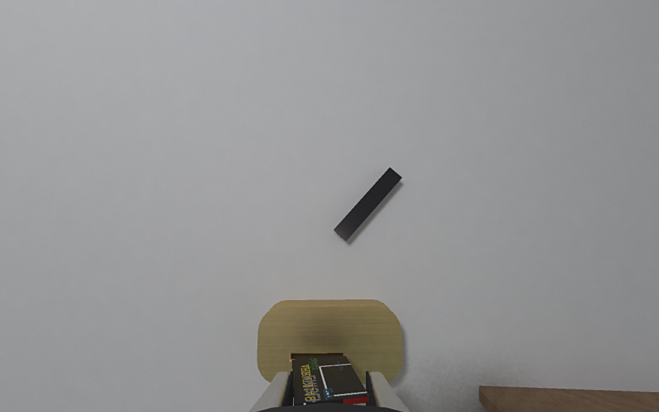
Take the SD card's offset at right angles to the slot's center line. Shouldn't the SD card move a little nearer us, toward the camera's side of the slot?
No
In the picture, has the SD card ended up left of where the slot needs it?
No
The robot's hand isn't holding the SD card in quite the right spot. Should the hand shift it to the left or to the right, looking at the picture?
It should shift it to the left.
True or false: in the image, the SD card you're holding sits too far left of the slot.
False
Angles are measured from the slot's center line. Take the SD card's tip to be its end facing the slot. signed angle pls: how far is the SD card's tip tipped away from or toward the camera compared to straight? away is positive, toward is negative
+2.6°
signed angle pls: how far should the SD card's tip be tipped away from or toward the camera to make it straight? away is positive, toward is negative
-2.6°
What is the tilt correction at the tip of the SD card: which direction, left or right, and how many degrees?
Right, 9.6°
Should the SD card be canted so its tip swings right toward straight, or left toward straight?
Right
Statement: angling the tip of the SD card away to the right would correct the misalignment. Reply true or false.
true
